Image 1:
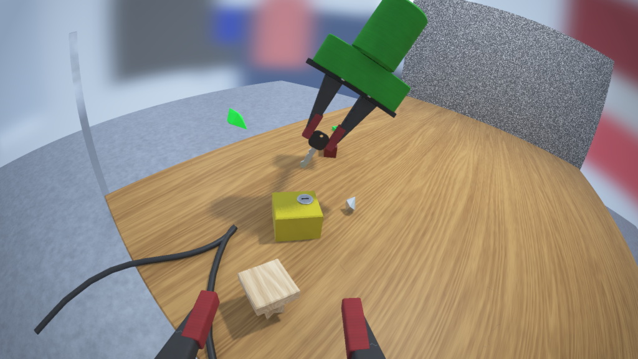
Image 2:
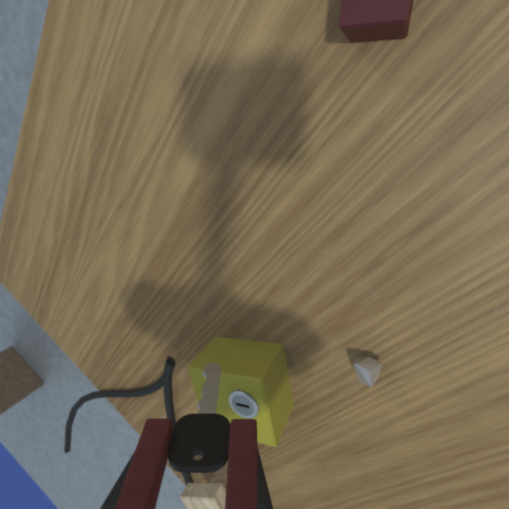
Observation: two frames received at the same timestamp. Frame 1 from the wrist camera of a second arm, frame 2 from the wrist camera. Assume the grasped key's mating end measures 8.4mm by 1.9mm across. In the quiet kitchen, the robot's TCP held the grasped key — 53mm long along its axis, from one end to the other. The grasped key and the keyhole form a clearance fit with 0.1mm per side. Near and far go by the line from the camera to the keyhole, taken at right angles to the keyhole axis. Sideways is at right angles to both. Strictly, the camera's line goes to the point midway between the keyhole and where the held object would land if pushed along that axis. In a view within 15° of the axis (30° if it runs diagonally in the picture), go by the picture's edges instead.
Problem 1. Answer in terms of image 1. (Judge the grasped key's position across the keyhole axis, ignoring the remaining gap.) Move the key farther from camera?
No
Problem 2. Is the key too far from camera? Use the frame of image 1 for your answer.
Yes
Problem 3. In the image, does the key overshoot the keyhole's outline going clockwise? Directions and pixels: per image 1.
Yes.
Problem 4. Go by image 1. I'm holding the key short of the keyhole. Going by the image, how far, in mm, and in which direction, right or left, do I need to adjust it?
7.5 mm, right
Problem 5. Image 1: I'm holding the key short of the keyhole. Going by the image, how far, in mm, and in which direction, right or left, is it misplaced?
7.5 mm, left
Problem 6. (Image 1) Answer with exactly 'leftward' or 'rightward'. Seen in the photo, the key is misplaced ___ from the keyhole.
leftward
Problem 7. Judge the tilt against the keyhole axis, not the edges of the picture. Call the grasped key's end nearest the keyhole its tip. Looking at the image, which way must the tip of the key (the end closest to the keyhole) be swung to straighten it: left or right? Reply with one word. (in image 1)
right
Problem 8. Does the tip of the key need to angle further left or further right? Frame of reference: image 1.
Further right
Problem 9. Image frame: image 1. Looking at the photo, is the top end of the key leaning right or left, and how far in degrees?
Right, 25°
